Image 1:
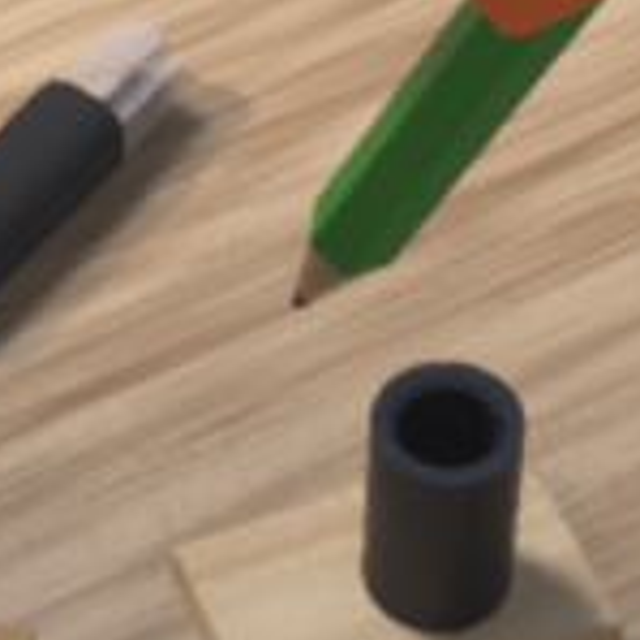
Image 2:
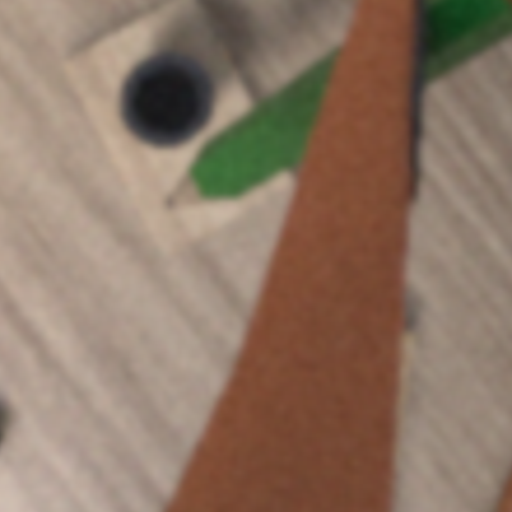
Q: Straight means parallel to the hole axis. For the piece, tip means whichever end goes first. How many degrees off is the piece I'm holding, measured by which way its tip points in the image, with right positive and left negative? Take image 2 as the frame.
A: -19°
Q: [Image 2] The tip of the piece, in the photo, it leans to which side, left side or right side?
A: left
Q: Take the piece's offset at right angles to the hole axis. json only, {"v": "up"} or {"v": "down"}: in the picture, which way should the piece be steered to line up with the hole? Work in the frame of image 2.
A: {"v": "up"}
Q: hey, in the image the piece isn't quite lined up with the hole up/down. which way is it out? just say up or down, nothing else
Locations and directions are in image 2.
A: down
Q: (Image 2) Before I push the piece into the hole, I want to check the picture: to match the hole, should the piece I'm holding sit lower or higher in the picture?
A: higher
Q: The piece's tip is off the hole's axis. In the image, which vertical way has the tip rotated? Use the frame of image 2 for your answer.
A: Down
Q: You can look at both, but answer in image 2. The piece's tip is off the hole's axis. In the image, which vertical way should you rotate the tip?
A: Up
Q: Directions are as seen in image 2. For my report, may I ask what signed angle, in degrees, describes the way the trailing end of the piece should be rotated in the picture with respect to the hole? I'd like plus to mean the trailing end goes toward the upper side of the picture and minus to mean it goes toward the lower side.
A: -16°
